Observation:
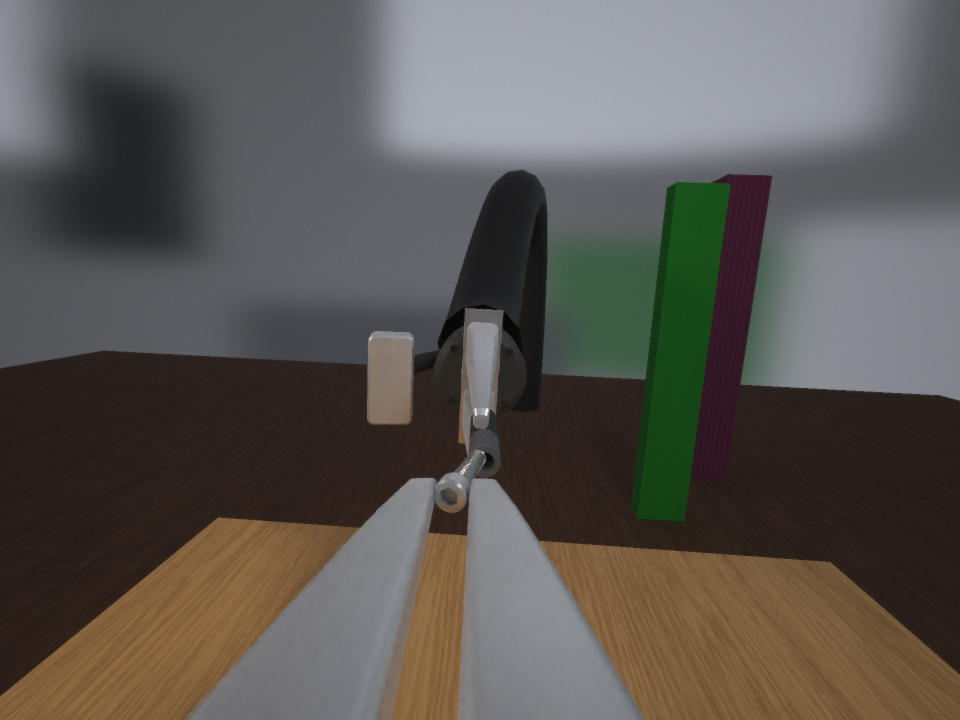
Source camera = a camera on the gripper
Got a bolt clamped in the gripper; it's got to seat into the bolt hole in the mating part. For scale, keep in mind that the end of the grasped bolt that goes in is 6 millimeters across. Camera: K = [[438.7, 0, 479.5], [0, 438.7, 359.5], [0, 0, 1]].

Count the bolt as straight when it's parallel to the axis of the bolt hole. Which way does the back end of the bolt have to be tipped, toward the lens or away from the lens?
Away from the lens
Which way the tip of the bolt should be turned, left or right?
It should be turned to the left.
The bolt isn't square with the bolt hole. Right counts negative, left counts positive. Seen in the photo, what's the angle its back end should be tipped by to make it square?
-15°
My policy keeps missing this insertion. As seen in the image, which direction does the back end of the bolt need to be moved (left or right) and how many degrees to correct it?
Right, 15 degrees
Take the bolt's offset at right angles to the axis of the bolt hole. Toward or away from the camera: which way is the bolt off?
Toward the camera
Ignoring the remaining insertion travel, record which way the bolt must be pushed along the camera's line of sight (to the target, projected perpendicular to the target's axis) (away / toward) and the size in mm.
Away, 3.8 mm
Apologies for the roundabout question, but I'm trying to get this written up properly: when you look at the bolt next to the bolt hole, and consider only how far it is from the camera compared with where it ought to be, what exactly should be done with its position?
Move it farther from the camera
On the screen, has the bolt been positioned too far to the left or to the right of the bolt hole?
It has been positioned too far to the left.
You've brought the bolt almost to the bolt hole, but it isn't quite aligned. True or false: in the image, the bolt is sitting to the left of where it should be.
True
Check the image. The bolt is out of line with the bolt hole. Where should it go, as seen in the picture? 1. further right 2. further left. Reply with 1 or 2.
1
